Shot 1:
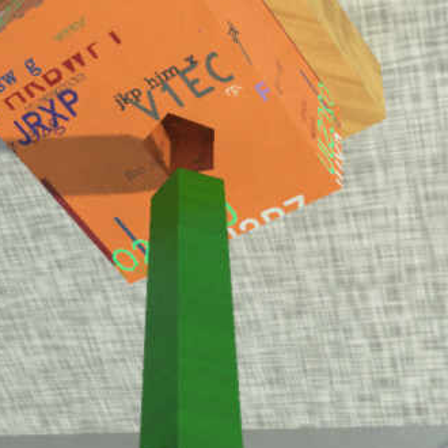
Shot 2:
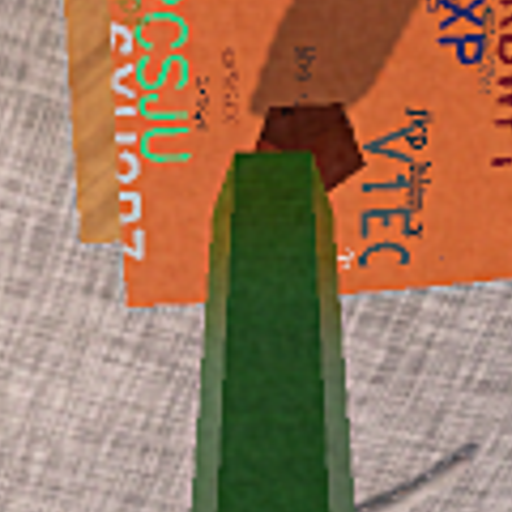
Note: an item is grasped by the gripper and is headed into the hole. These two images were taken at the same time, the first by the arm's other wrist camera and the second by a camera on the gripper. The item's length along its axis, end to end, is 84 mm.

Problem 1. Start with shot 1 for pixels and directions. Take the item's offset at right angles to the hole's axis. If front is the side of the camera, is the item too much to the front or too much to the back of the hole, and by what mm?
Too much to the back, 4.0 mm.
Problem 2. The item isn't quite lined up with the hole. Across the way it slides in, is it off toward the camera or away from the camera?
away
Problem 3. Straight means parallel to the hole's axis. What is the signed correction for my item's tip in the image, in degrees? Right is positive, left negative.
9°
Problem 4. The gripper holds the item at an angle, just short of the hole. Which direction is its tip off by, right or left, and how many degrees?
Left, 9 degrees
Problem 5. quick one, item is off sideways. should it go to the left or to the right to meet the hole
to the left
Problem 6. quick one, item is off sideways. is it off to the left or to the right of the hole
to the right
